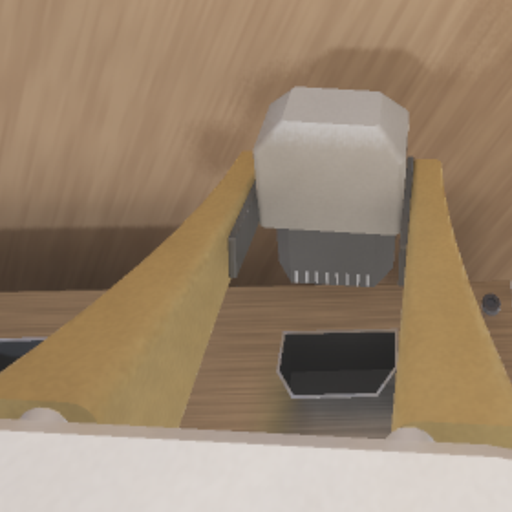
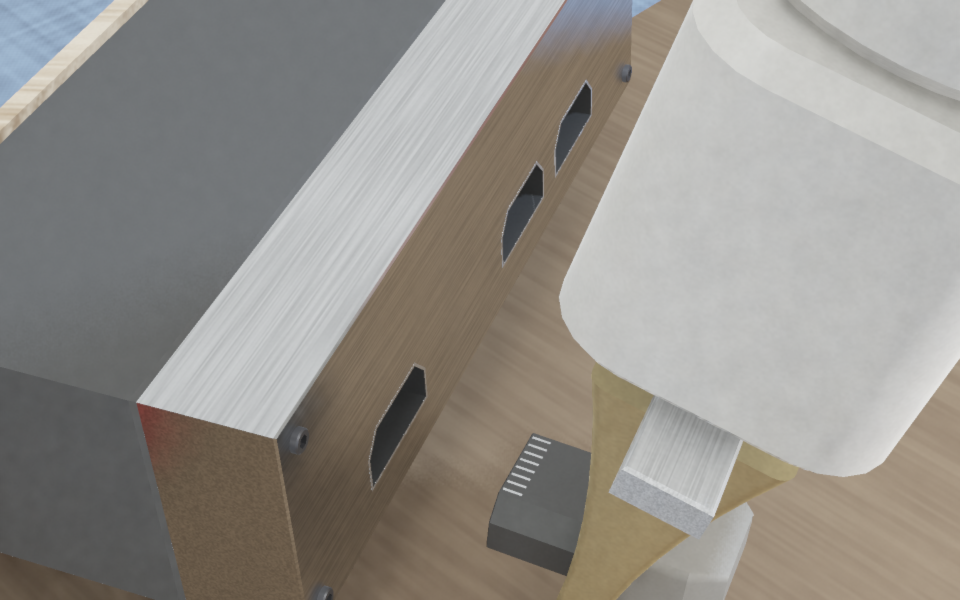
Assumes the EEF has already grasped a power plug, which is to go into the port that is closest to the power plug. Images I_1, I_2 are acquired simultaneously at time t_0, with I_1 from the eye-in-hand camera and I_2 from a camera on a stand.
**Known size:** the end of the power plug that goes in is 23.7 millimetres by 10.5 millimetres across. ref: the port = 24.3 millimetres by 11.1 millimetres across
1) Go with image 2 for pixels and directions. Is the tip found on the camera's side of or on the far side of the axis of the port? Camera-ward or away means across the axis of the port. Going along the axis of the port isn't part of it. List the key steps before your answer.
Image 2: tip at x=512, y=482, port at x=398, y=418
Image 1: tip at x=336, y=260, port at x=337, y=362
Let g be the gap along the axis, d the offset away from image 2's camera, and s the offset downward in image 2
s ≈ 5.9 mm
In image 2 it looks 22.8 mm out along the axis: 0.94 g + 0.33 d = 22.8
In image 1 it looks 16.7 mm out along the axis: 0.39 g + 0.8 d + 0.45 s = 16.7
Solving: g = 21.8 mm, d = 6.9 mm
Answer: Far side
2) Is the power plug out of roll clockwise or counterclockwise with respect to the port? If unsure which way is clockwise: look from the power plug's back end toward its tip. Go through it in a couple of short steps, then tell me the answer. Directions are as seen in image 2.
Across its tip, its midline runs from x=487, y=526 to x=536, y=440
Matched to the port, that would run from x=487, y=529 to x=536, y=438
So it's rolled about 4° clockwise
Answer: Clockwise
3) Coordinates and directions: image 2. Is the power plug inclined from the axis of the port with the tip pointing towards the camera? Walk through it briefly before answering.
If it were straight, the power plug would be seen about 75° from end-on
It's seen about 79° from end-on
Its back end leans 79 - 75 = 4° away from the camera, so its tip points towards the camera
Answer: Yes
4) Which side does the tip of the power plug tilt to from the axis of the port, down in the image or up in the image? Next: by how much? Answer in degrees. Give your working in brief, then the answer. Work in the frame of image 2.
Tip at x=512, y=482
30 mm back along its center line: x=671, y=538
If it were straight, that would be at x=674, y=524
The difference has a component of 14.1 px down in the image
At about 5.77 px/mm, that's 14.1 / 5.77 = 2.4 mm
Its back end leans asin(2.4 / 30) = 5° that way, so its tip points up in the image
Answer: 5 degrees up
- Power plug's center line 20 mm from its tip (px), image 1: x=335, y=192
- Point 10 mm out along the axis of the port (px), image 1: x=335, y=338
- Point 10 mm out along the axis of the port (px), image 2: x=449, y=431
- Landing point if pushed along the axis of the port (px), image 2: x=401, y=453
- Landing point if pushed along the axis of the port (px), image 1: x=341, y=315
